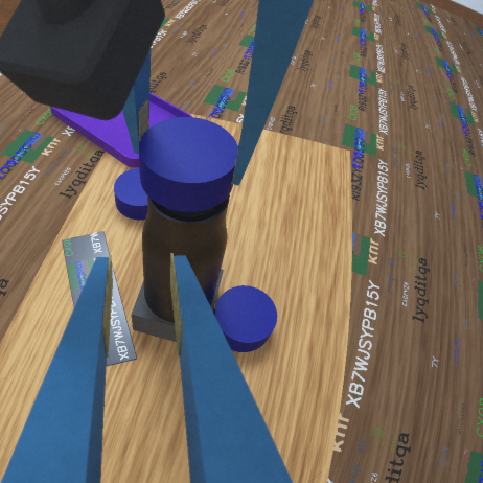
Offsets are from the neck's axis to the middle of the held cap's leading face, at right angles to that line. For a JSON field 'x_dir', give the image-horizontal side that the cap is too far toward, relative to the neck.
left

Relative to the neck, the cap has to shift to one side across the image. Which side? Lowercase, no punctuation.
right

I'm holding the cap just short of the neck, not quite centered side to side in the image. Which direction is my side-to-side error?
Leftward.
